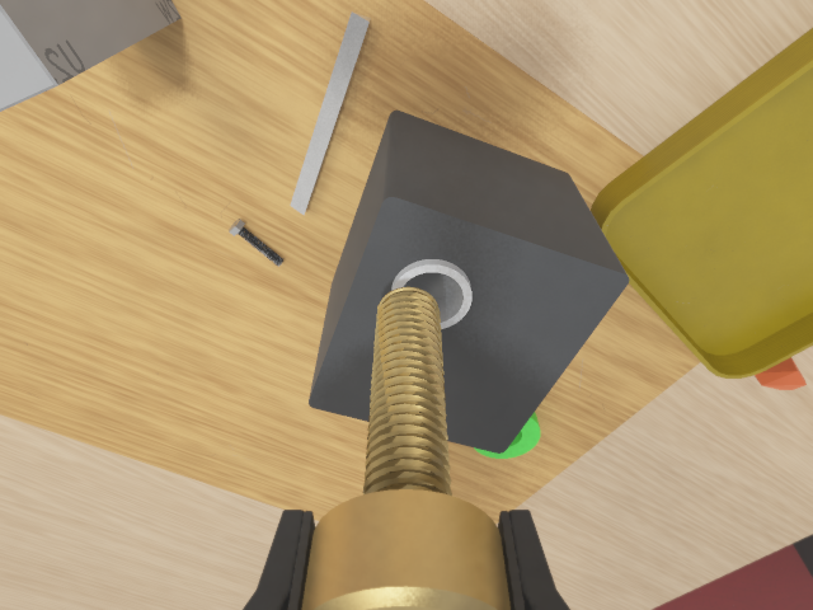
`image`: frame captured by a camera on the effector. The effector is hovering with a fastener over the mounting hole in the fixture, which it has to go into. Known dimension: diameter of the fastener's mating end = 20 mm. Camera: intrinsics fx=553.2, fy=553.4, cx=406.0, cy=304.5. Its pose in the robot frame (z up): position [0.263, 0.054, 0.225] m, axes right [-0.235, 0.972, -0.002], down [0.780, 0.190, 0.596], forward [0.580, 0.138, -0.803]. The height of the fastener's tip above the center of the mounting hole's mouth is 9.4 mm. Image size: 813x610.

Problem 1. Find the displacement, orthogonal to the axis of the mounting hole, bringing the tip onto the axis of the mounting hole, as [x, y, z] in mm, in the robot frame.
[0.4, 8.0, 0.0]
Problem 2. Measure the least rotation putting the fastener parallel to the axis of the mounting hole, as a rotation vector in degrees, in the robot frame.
[0, 0, 0]
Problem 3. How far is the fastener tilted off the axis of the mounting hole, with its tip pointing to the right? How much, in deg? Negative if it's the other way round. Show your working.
Tip at [408, 310]
50 mm back along its center line: [407, 435]
If it were straight, that would be at [408, 435]
The difference has a component of 1.1 px to the left
At about 4.11 px/mm, that's 1.1 / 4.11 = 0.3 mm
Its back end leans asin(0.3 / 50) = 0° that way
Final answer: 0
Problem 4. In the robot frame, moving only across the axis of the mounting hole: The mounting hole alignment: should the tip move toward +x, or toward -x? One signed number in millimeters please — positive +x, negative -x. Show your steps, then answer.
Move to the right ≈ 7.6 mm, along [-0.27, 0.96, 0.00]
Move away from the viewer ≈ 2.6 mm, along [0.96, 0.27, 0.00]
x: 7.6 × -0.27 + 2.6 × 0.96 = 0.4 mm
Final answer: 0.4
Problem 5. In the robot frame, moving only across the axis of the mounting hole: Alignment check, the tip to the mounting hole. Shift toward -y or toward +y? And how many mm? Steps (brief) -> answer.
Move to the right ≈ 7.6 mm, along [-0.27, 0.96, 0.00]
Move away from the viewer ≈ 2.6 mm, along [0.96, 0.27, 0.00]
y: 7.6 × 0.96 + 2.6 × 0.27 = 8.0 mm
Final answer: +y, 8.0 mm
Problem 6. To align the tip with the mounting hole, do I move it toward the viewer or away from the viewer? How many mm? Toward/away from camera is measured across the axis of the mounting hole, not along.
away, 2.6 mm
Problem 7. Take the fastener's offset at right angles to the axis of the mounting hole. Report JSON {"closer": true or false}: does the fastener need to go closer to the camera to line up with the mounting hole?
{"closer": false}
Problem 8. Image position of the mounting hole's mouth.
[431, 299]
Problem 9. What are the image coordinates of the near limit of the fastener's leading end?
[407, 287]
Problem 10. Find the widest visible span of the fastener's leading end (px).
57 px
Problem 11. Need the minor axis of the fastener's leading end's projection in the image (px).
45 px
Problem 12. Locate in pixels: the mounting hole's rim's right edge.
[463, 298]
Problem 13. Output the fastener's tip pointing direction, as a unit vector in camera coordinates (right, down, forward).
[0.01, -0.60, 0.80]
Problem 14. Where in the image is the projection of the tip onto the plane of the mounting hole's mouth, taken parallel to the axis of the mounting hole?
[408, 293]
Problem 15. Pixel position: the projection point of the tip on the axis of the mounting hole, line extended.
[432, 316]
